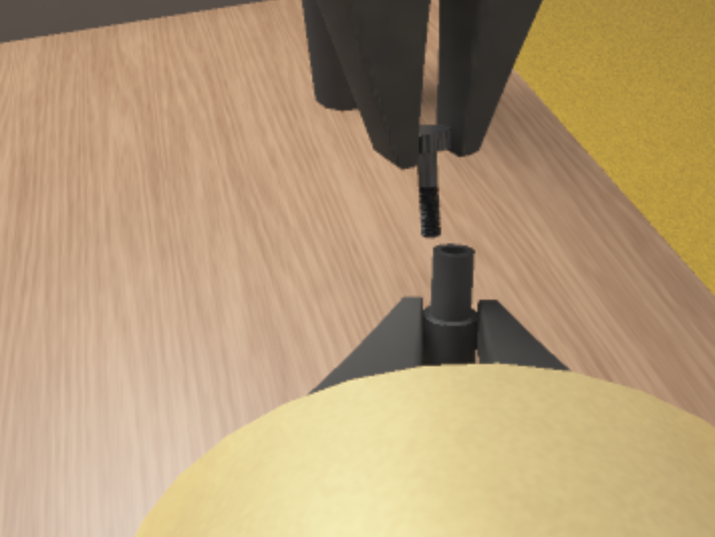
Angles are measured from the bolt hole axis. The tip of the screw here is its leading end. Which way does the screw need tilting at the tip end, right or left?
Left
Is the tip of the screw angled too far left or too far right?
Too far right
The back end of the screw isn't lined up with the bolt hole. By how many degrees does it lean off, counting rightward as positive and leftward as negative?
-6°
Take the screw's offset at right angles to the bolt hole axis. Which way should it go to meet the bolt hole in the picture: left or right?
Right
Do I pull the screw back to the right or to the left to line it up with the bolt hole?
right
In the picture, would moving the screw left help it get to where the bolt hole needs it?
No
